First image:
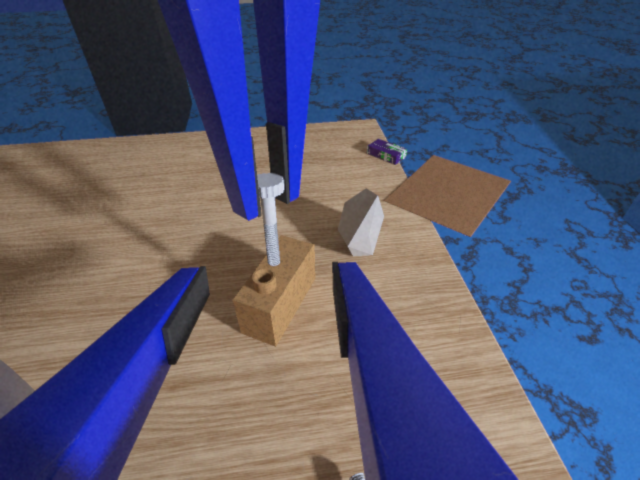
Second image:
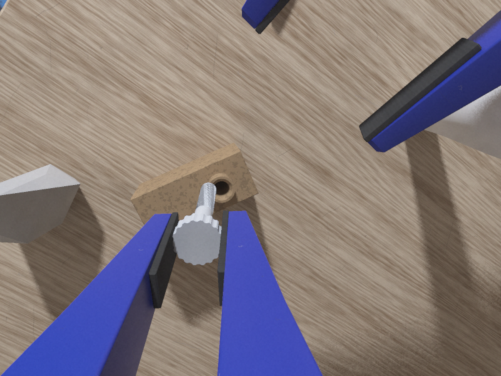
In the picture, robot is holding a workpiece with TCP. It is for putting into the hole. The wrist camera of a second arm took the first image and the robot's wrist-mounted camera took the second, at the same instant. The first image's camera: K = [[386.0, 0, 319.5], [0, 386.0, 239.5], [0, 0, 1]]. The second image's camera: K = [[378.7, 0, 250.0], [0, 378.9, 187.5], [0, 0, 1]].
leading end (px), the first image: (273, 262)
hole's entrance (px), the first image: (263, 275)
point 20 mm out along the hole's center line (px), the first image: (260, 253)
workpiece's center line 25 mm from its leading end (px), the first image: (270, 227)
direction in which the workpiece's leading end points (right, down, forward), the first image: [0.02, 0.84, 0.55]
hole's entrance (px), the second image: (221, 189)
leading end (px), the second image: (208, 189)
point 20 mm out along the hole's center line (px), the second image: (224, 199)
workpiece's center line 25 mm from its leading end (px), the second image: (204, 209)
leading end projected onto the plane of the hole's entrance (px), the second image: (208, 185)
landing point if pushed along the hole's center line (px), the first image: (275, 271)
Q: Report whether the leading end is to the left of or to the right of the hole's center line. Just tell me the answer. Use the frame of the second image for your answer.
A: left
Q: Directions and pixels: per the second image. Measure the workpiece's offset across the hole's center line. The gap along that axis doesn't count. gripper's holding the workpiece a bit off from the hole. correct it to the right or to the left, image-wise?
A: to the right
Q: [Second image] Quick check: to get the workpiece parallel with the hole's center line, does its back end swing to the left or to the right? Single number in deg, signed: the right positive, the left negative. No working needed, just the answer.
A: 6
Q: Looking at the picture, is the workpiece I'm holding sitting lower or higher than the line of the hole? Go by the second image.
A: higher
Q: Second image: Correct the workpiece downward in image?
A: Yes
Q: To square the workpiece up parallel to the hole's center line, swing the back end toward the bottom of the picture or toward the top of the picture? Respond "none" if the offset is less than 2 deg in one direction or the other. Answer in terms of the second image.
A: up
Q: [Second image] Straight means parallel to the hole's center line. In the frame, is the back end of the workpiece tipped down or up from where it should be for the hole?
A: down
